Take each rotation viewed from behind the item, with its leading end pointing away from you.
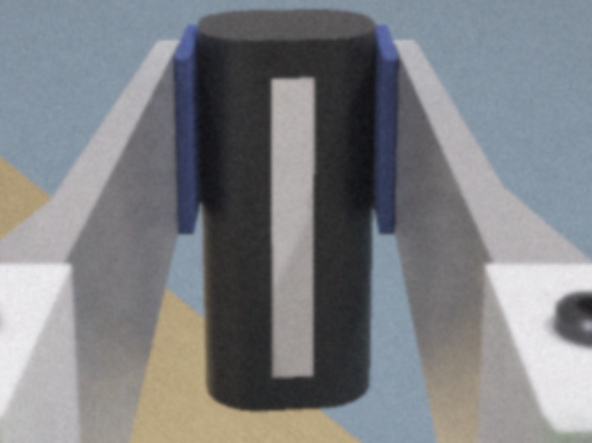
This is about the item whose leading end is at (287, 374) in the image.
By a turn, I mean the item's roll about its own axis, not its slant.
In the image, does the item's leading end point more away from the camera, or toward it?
away
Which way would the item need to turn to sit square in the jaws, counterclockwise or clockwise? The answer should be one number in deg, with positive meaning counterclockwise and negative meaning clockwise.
-5.0
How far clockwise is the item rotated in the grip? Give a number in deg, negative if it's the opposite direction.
-5.0
